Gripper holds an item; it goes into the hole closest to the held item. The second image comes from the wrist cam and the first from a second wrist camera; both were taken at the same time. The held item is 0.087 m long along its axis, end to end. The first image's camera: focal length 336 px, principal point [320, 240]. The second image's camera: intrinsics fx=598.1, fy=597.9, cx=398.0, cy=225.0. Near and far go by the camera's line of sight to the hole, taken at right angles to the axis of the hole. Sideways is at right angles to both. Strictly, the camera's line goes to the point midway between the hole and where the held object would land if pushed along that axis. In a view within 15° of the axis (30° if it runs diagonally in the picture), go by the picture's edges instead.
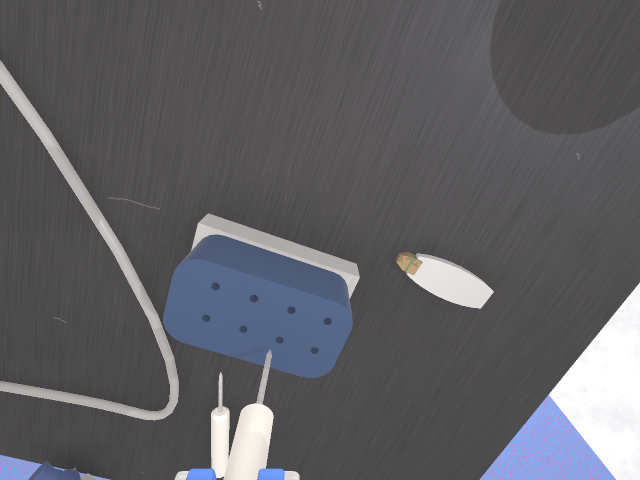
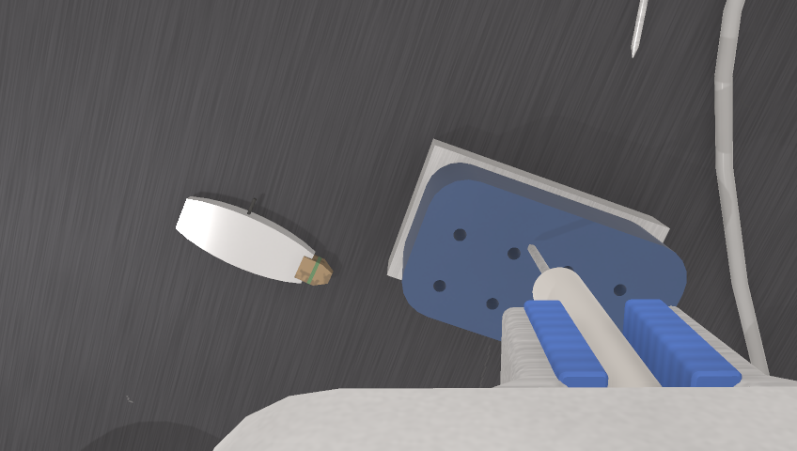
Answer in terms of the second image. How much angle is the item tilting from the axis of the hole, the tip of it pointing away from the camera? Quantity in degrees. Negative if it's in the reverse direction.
0
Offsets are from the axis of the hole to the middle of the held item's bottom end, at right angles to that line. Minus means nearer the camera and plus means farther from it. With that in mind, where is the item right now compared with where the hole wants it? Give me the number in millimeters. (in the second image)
-1.0 mm
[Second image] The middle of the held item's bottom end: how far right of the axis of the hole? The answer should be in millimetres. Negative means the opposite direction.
4.8
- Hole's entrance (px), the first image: [279, 340]
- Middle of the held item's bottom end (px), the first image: [270, 349]
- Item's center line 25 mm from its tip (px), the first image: [260, 396]
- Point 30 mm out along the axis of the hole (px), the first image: [269, 396]
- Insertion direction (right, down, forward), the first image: [0.00, -0.37, 0.93]
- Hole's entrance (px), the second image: [514, 253]
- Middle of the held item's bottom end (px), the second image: [529, 244]
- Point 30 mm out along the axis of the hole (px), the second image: [535, 295]
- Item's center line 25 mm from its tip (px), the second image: [549, 277]
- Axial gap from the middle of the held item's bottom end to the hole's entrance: 2.2 mm
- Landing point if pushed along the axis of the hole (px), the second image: [528, 242]
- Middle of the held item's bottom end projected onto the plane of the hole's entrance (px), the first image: [271, 346]
